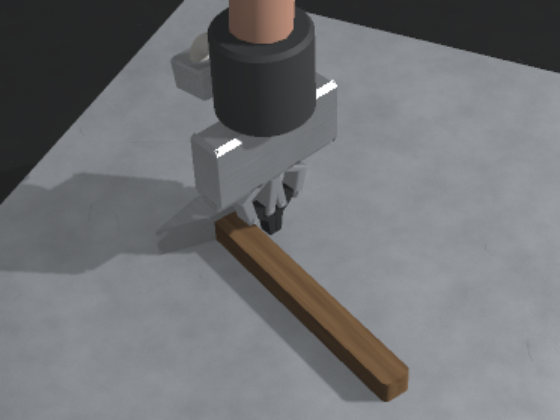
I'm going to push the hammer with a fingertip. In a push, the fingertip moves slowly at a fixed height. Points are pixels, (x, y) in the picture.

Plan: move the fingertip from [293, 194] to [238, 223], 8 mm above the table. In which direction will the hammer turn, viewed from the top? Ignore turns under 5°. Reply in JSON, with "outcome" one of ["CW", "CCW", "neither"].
{"outcome": "neither"}
